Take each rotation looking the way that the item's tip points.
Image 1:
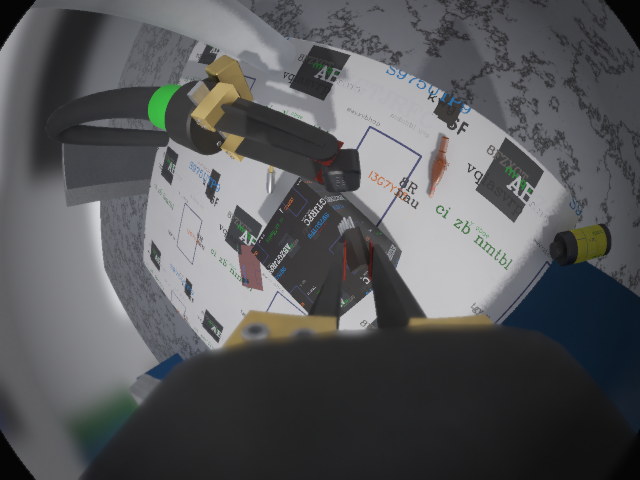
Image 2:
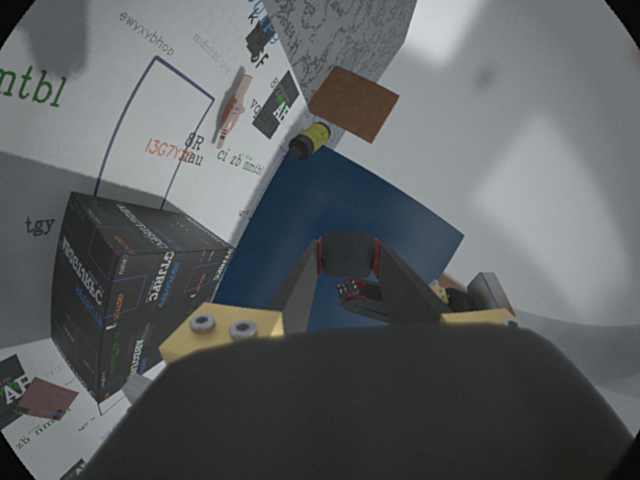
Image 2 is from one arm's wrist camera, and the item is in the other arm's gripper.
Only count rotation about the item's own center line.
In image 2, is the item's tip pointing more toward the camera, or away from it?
Toward
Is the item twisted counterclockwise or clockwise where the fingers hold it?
Clockwise
